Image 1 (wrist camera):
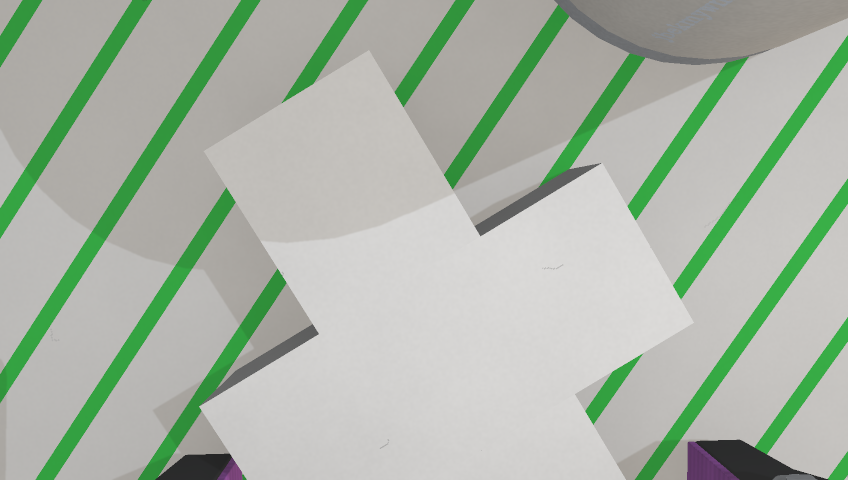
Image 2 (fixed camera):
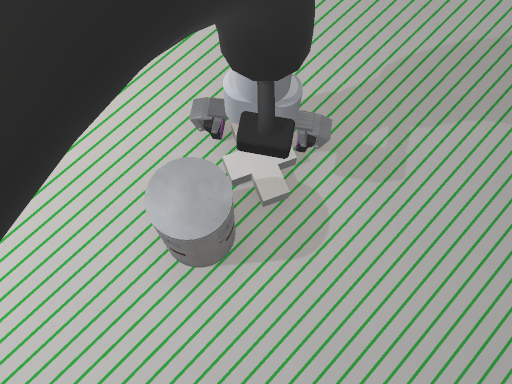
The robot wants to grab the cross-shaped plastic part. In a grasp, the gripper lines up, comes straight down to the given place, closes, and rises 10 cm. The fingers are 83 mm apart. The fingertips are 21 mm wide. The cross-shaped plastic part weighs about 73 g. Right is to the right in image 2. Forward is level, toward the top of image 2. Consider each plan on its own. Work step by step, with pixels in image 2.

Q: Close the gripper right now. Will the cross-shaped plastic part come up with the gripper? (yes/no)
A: Open fingertips: (223, 131) and (296, 142)
Their height above the table: 5 mm
Way in: clear.
The fingers overlap it by 14 mm from their tips.
Width at the pads: 65 mm
Once gripped, the pads press on it about 5° from head-on.
Weight: about 73 g
Center of mass: (259, 160), 29 mm horizontally from the middle of where it's gripped
The pads can hold that.
Answer: yes

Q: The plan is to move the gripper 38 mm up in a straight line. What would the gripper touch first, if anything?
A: Path of the gripper's tip: (259, 137) to (260, 120)
Height above the table: 5 mm to 43 mm
Nothing is in the way.
Answer: Nothing

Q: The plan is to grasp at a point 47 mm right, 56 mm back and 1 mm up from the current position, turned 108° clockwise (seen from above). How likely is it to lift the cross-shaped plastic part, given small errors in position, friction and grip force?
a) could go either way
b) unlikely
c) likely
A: Open fingertips: (287, 216) and (318, 152)
Their height above the table: 7 mm
Way in: clear.
The fingers overlap it by 13 mm from their tips.
They only catch its edge, so the first finger pushes it aside.
Answer: b

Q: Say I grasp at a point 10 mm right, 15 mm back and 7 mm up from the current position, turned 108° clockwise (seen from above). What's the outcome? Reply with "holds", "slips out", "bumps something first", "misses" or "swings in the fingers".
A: Open fingertips: (252, 177) and (285, 116)
Their height above the table: 13 mm
Way in: a finger hits the cross-shaped plastic part at (249, 174).
Answer: bumps something first

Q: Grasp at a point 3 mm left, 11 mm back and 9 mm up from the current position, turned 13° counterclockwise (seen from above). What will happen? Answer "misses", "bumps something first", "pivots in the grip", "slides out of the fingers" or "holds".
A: Open fingertips: (219, 144) and (295, 140)
Their height above the table: 14 mm
Way in: clear.
The fingers overlap it by 5 mm from their tips.
Width at the pads: 61 mm
Once gripped, the pads press on it about 15° from head-on.
Weight: about 73 g
Center of mass: (259, 160), 18 mm horizontally from the middle of where it's gripped
The pads can hold that.
Answer: holds

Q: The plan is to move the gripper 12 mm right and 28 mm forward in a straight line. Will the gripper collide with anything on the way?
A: Path of the gripper's tip: (259, 137) to (270, 114)
Height above the table: 5 mm to 5 mm
Nothing is in the way.
Answer: No.

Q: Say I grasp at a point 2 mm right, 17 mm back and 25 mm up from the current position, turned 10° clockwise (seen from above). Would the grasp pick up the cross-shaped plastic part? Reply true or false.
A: Open fingertips: (225, 129) and (300, 152)
Their height above the table: 31 mm
Way in: clear.
Between the pads: nothing. They close 11 mm short of it.
Answer: false

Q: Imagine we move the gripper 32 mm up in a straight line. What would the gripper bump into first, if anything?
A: Path of the gripper's tip: (259, 137) to (260, 123)
Height above the table: 5 mm to 37 mm
Nothing is in the way.
Answer: Nothing
